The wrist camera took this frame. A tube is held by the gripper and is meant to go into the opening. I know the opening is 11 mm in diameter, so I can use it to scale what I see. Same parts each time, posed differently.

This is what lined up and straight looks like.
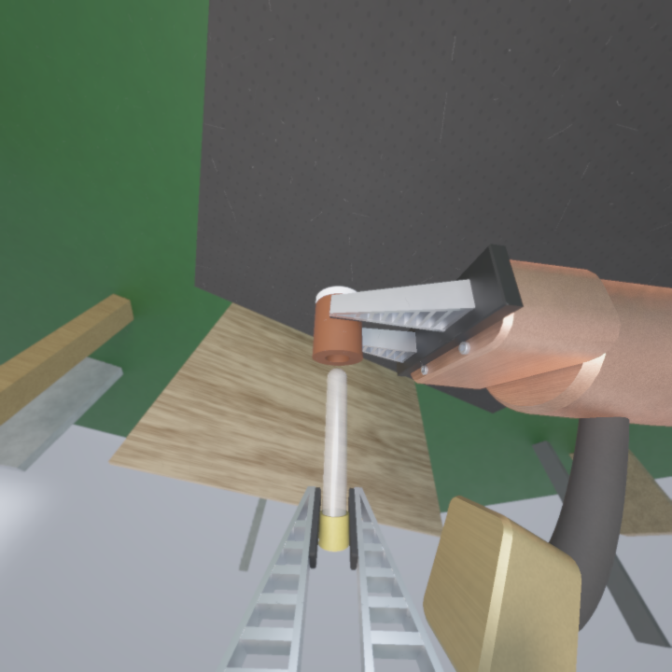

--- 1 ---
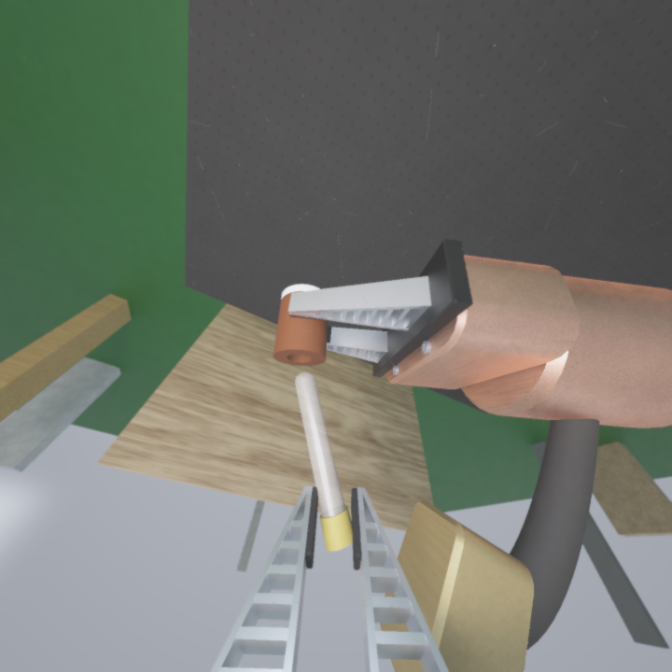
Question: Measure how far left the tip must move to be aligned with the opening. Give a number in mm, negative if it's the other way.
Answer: 1.9
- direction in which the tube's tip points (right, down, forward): [-0.27, -0.88, 0.39]
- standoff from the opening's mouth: 5.2 mm

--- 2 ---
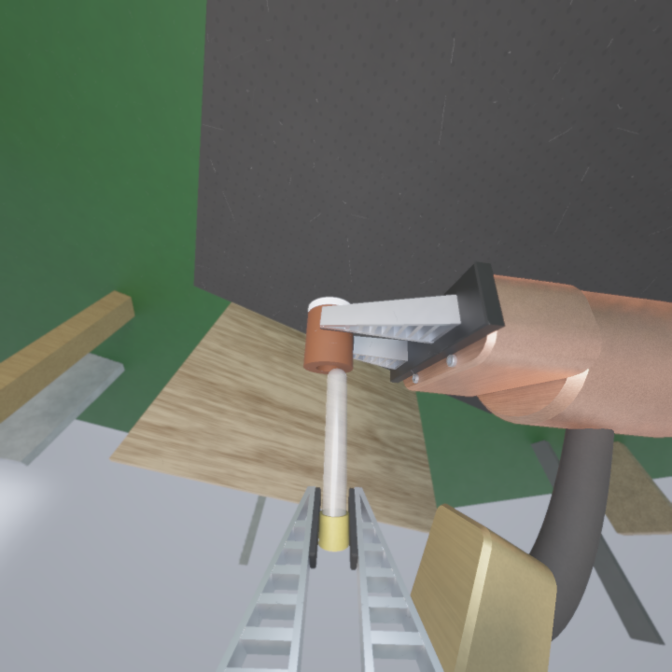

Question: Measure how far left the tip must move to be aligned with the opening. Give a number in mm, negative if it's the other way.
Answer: 4.0
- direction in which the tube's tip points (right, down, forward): [0.02, -0.91, 0.41]
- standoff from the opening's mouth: 0.9 mm

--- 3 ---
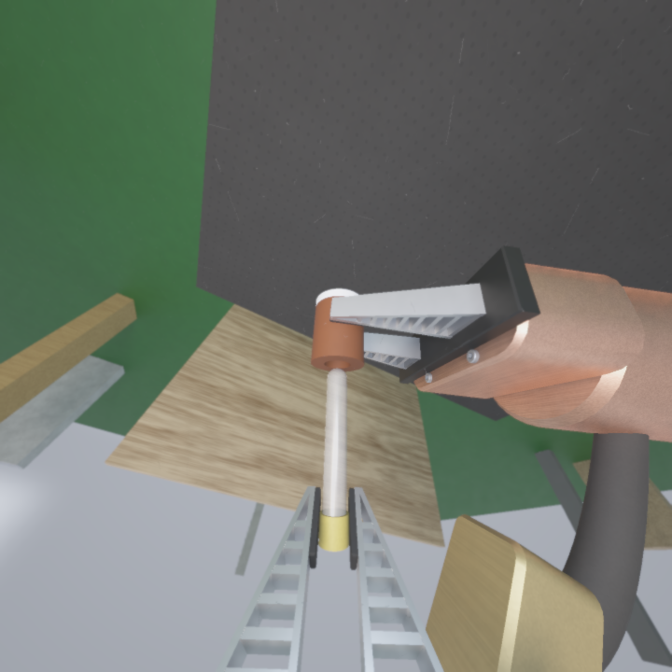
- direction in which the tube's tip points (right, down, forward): [0.02, -0.91, 0.41]
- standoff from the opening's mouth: 0.7 mm
